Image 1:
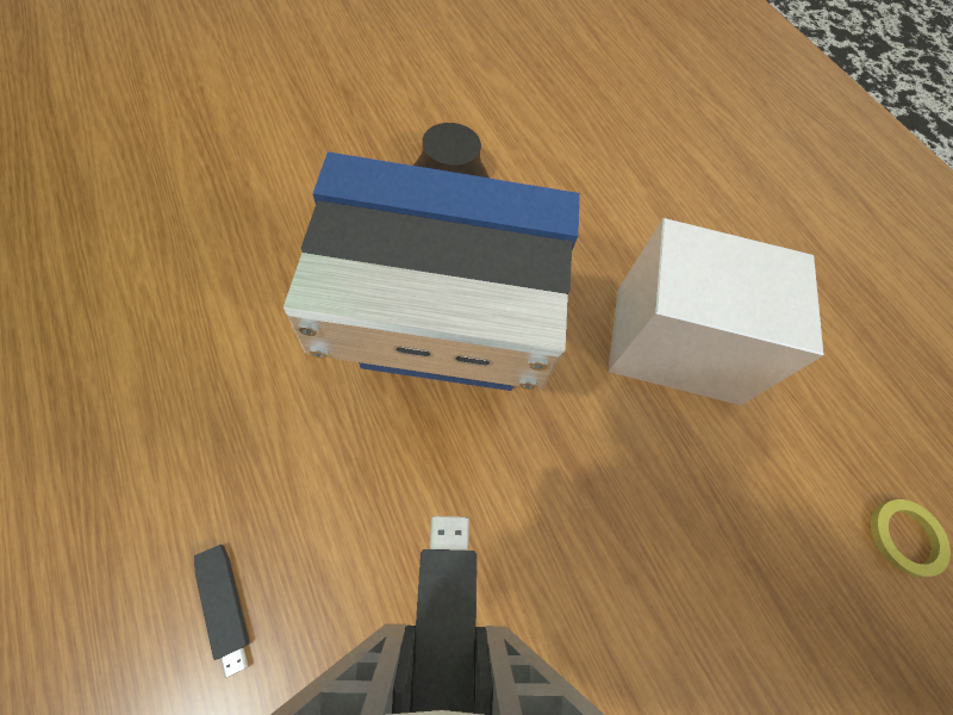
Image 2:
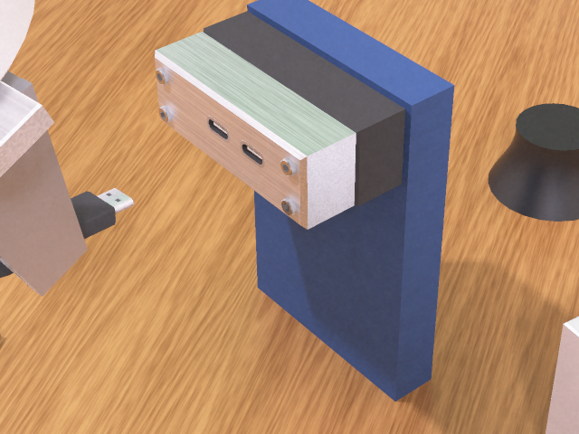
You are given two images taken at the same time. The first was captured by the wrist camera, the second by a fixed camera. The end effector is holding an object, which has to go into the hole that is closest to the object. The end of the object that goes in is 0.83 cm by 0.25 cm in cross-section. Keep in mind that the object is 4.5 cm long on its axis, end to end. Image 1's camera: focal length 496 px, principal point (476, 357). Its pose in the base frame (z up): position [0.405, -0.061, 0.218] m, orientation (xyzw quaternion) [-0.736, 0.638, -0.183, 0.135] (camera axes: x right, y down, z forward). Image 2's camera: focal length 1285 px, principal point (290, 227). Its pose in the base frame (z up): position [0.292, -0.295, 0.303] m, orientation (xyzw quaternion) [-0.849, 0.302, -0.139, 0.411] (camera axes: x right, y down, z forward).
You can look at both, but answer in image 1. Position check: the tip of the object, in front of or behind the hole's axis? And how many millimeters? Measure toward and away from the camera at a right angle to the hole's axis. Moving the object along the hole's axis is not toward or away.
In front, 5 mm
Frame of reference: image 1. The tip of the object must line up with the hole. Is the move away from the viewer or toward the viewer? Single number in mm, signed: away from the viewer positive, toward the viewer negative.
+5
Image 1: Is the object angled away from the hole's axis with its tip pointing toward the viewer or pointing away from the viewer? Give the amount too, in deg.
Away, 4°
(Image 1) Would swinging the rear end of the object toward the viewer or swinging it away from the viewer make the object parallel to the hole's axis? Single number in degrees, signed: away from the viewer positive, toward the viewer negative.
+4
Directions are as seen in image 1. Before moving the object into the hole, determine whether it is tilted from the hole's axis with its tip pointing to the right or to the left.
Left
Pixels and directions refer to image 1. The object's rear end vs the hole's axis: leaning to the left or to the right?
Right
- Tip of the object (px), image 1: (450, 517)
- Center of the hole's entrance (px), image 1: (472, 360)
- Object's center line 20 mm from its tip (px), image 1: (446, 622)
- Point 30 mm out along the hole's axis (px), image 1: (456, 474)
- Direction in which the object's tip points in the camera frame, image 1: [0.02, -0.86, 0.50]
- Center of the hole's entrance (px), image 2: (252, 154)
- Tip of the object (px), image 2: (124, 196)
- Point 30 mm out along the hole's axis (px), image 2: (160, 196)
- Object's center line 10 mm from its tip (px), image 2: (92, 211)
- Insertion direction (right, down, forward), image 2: [0.78, -0.40, 0.49]
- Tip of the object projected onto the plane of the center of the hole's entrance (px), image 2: (251, 138)
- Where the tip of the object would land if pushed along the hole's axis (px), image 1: (473, 351)
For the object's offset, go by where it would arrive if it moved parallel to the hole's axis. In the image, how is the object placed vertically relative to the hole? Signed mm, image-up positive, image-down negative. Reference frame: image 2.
+4 mm
